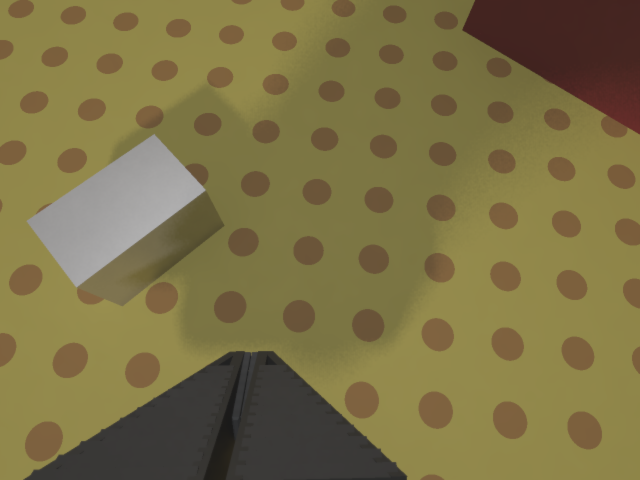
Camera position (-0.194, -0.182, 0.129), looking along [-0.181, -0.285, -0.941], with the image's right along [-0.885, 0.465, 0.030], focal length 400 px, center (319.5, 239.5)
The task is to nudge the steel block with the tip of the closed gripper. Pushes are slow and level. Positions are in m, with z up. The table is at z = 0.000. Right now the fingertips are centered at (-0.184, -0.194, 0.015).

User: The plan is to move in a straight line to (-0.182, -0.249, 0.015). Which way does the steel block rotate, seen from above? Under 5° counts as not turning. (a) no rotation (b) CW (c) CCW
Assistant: c

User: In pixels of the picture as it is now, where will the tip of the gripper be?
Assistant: (174, 201)

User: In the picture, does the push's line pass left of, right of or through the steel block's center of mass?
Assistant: Right of it

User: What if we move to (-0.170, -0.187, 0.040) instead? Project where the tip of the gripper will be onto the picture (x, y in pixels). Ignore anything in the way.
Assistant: (189, 417)

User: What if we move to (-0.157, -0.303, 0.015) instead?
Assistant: (45, 100)

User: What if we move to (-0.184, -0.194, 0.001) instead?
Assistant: (258, 364)
